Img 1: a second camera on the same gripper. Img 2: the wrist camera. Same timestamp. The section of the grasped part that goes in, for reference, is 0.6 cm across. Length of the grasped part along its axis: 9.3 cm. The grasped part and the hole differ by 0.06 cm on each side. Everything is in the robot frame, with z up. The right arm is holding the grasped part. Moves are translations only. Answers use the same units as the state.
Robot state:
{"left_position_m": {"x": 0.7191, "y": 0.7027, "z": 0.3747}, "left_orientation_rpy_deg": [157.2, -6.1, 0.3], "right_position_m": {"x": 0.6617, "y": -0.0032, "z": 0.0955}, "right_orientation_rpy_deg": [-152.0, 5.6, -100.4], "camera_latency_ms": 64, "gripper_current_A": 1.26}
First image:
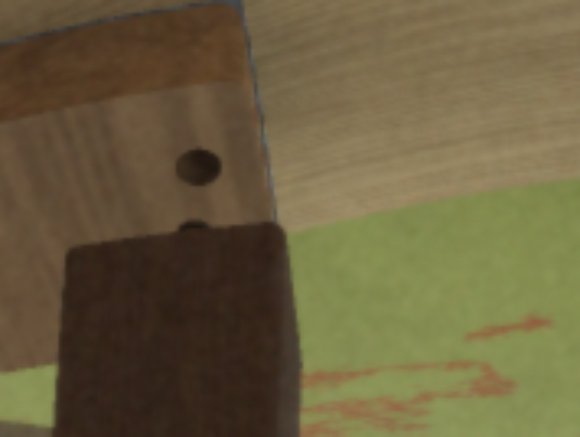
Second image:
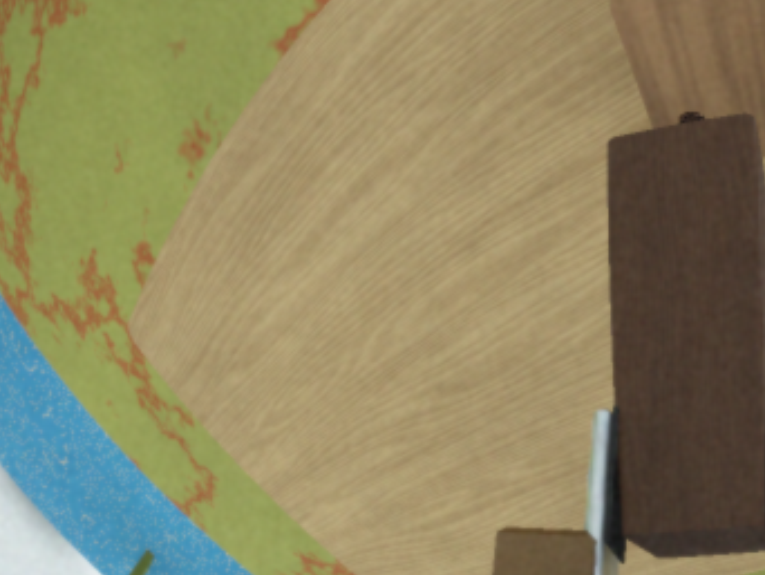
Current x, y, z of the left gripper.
{"x": 0.7191, "y": 0.7027, "z": 0.3747}
